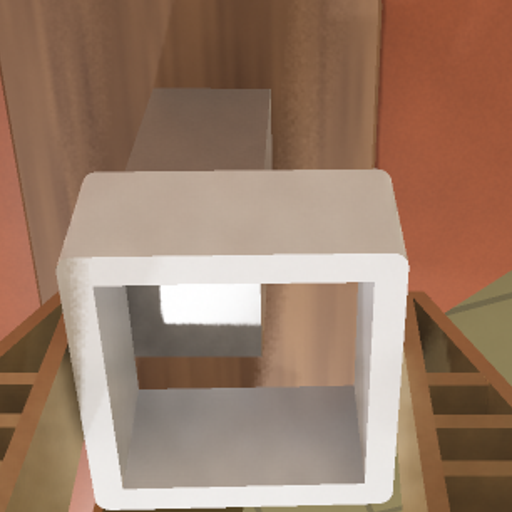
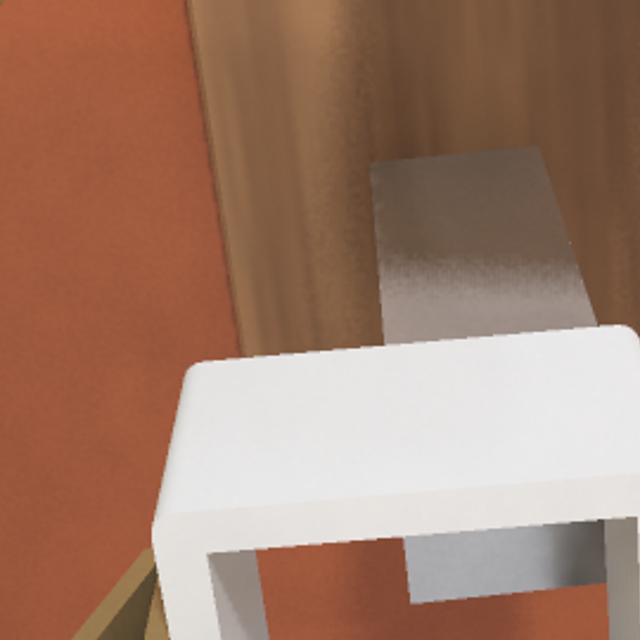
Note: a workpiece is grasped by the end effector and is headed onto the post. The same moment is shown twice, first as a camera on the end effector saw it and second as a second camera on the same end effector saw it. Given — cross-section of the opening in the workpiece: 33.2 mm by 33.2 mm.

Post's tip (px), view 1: (186, 296)
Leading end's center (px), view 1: (243, 298)
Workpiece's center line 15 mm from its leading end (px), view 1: (240, 362)
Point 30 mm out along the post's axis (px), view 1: (162, 427)
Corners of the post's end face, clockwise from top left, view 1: (104, 230), (258, 231), (262, 356), (120, 356)
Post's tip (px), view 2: (513, 504)
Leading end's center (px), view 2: (428, 529)
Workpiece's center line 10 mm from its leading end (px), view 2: (432, 603)
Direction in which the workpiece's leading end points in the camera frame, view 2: [-0.01, -0.36, 0.93]
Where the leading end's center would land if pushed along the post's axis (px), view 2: (427, 518)
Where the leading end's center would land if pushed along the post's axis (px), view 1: (243, 292)

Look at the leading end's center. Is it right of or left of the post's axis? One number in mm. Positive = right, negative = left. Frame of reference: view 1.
8.1

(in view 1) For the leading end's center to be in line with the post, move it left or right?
Left

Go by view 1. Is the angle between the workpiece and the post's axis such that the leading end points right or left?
Left

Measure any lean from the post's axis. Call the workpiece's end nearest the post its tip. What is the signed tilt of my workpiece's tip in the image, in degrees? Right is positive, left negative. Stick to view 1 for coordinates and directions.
-2°

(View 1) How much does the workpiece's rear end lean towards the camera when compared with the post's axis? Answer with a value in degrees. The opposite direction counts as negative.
-2

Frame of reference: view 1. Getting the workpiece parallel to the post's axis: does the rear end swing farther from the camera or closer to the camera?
Closer

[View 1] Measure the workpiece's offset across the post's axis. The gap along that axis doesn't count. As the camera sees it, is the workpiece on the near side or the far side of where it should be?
the near side
